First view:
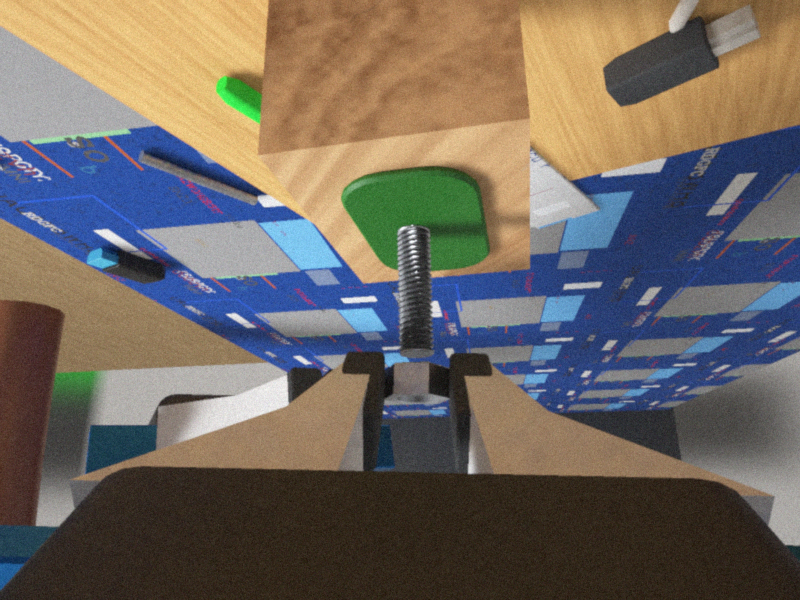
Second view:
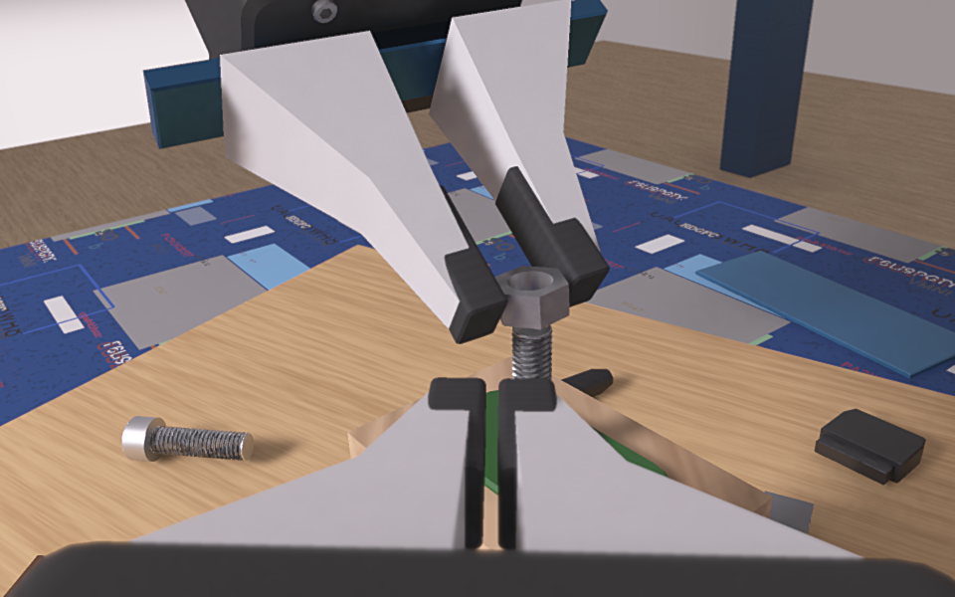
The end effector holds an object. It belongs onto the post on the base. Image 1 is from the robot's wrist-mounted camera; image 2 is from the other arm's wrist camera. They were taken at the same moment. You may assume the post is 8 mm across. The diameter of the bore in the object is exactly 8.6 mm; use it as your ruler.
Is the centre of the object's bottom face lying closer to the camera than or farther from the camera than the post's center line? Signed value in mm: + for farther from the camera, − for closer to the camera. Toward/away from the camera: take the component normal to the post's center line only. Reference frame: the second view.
0.0
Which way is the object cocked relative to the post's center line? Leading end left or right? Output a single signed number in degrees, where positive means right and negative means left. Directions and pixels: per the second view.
2.7
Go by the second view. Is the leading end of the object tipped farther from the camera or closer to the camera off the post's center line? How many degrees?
0.3° closer
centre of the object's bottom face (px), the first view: [417, 368]
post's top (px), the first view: [416, 354]
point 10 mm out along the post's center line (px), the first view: [417, 399]
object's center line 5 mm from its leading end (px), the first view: [416, 390]
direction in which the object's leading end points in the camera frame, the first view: [0.02, -0.94, 0.33]
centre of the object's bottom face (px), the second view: [531, 313]
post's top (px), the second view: [532, 327]
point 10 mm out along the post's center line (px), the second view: [531, 280]
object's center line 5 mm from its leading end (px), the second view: [530, 289]
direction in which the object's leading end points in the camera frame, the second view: [0.08, 0.89, 0.44]
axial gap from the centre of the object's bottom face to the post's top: 3.1 mm
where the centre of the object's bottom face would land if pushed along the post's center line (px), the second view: [532, 327]
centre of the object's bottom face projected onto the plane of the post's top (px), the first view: [416, 354]
